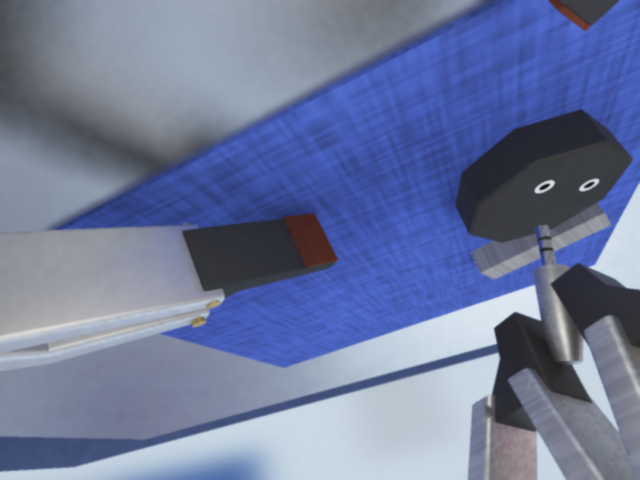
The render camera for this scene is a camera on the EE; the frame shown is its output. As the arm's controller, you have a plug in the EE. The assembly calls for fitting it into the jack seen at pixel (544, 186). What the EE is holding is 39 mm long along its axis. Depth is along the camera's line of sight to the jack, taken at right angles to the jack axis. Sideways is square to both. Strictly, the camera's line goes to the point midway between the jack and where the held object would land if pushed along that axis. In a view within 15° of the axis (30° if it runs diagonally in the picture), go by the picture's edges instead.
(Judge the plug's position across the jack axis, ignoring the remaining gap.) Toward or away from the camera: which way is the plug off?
Toward the camera
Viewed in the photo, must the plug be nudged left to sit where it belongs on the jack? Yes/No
No
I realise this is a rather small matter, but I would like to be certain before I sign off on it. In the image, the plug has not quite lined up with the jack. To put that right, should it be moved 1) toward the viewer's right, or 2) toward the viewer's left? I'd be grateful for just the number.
1
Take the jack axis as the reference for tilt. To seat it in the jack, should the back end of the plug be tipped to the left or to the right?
right
